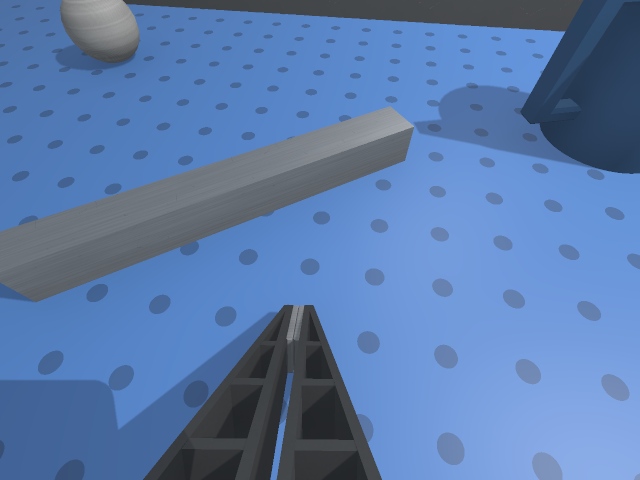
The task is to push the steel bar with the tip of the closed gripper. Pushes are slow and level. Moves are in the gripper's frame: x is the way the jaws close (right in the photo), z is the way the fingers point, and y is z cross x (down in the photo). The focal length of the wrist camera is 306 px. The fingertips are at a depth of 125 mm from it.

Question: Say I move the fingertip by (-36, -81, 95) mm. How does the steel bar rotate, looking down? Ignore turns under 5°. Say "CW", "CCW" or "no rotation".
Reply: CCW

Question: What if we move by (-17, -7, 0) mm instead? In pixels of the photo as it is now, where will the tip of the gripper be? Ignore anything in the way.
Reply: (257, 302)

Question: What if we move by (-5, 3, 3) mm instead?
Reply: (286, 322)
